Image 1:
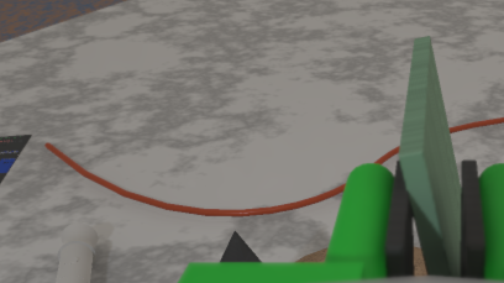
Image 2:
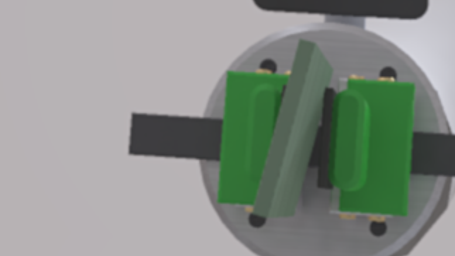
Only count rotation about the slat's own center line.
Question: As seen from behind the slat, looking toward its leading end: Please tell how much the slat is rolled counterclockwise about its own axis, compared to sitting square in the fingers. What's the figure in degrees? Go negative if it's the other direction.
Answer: 11
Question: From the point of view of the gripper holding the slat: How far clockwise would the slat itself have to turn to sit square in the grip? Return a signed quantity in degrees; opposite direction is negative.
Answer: 11
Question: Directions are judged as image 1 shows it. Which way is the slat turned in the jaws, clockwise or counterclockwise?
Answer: Counterclockwise
